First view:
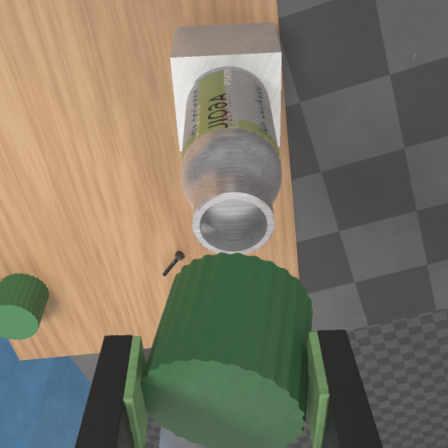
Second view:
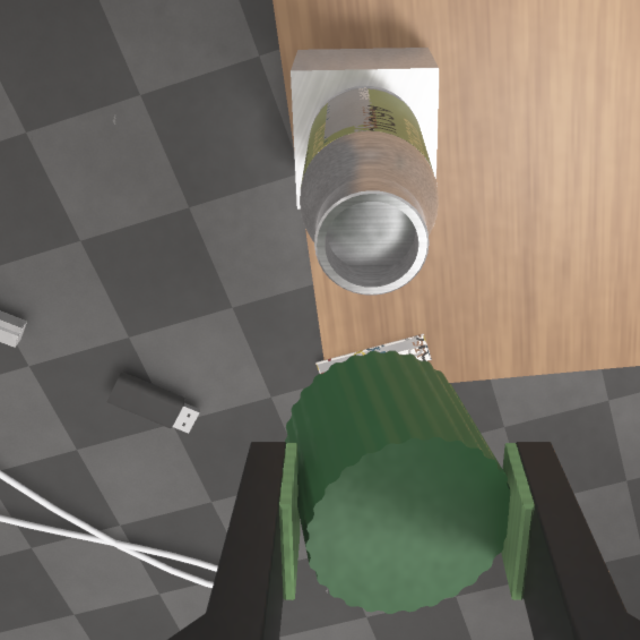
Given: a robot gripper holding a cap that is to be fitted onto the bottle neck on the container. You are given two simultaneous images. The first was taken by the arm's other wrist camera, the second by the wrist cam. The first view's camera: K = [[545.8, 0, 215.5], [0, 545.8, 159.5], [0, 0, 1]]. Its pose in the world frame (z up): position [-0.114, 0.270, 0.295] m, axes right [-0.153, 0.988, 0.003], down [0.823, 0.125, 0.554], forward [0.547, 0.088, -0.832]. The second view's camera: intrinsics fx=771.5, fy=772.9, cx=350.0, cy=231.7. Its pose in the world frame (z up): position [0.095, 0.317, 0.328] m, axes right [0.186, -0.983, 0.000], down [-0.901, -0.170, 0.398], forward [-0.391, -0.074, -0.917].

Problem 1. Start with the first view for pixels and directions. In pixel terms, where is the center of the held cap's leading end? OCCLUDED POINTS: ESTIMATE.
(240, 302)

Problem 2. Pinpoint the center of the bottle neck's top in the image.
(233, 226)

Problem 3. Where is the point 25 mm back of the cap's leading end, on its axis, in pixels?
(223, 389)

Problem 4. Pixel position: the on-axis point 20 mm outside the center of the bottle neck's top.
(235, 265)

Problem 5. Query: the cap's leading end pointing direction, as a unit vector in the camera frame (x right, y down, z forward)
[0.19, -0.59, 0.78]

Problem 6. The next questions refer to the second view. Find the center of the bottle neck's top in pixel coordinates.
(371, 245)

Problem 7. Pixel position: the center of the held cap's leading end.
(374, 429)

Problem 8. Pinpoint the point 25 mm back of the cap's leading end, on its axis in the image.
(405, 510)

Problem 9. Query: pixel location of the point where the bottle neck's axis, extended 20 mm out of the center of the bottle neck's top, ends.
(373, 280)

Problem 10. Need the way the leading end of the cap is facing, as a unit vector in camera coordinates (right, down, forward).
[-0.20, -0.34, 0.92]

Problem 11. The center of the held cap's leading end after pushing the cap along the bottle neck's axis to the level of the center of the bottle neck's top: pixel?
(368, 307)

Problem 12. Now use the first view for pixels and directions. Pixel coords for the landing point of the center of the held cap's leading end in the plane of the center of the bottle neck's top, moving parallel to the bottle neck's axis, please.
(234, 185)

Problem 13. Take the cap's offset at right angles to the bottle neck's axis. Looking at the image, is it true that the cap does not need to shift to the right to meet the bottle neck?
Yes

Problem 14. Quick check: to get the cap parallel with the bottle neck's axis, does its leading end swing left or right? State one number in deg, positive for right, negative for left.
-11

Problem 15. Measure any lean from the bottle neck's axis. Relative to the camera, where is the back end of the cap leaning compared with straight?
Away from the camera

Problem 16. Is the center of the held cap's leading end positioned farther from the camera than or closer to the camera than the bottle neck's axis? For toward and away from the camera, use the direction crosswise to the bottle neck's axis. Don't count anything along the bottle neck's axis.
closer

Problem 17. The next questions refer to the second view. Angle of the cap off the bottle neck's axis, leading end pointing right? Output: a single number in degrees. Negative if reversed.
-11

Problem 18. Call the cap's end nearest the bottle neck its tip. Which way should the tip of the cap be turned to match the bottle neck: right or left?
Right
